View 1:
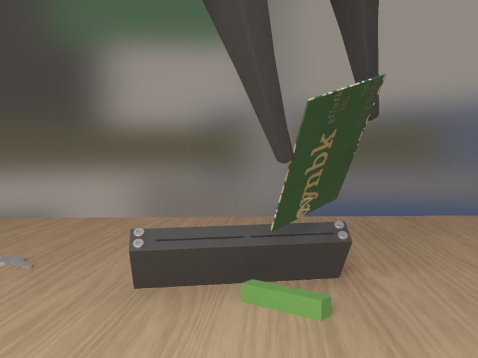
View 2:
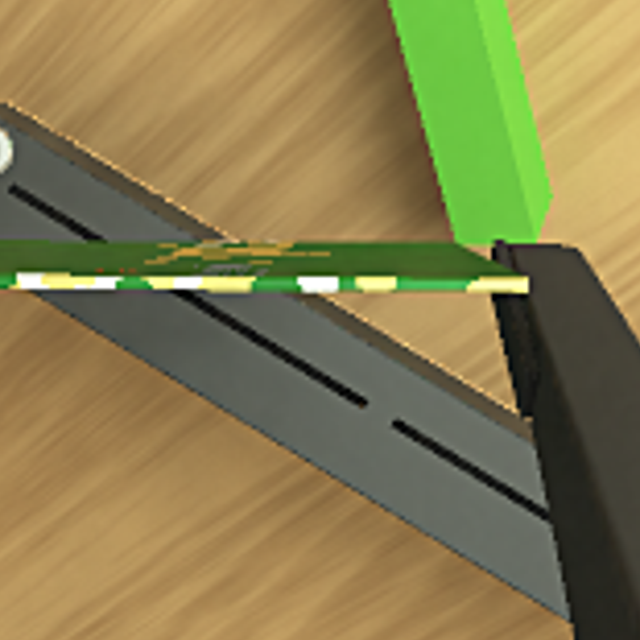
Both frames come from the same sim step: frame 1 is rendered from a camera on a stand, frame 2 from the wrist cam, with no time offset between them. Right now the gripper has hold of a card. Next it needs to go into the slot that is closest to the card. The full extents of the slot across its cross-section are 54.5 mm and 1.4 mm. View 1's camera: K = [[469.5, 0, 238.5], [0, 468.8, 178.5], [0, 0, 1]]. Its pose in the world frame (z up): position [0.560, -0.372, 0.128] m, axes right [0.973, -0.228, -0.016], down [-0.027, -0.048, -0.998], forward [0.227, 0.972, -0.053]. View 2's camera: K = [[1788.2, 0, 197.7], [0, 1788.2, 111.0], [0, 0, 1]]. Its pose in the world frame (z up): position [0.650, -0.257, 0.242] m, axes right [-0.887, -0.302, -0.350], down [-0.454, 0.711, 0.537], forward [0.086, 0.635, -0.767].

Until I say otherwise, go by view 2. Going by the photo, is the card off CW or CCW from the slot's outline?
It's off 31° CCW.
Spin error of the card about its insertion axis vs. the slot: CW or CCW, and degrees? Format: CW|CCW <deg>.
CCW 31
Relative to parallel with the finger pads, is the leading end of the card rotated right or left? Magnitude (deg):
5 deg right
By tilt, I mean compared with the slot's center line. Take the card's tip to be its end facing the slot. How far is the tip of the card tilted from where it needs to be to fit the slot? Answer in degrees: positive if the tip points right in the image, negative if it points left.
+4°
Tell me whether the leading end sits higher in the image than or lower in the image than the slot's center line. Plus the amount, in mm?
8 mm higher
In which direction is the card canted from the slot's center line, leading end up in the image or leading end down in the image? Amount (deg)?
2 deg down
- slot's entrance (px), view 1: (292, 235)
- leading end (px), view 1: (305, 214)
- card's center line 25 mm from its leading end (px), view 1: (316, 183)
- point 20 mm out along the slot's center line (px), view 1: (297, 213)
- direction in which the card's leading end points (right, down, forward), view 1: [-0.14, 0.74, 0.66]
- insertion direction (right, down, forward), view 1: [-0.07, 0.74, 0.67]
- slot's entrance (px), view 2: (187, 295)
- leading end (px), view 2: (216, 245)
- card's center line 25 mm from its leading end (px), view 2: (197, 252)
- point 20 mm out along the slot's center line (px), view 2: (182, 311)
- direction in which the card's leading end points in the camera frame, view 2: [0.09, 0.05, 1.00]
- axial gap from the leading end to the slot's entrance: 29 mm
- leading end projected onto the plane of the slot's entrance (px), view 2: (219, 231)
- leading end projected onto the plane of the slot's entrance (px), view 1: (297, 246)
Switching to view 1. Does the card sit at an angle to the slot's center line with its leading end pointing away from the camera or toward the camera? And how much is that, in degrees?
2 deg toward
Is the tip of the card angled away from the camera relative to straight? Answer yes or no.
no
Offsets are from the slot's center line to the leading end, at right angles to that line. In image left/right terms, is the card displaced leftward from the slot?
No
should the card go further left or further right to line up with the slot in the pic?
further left
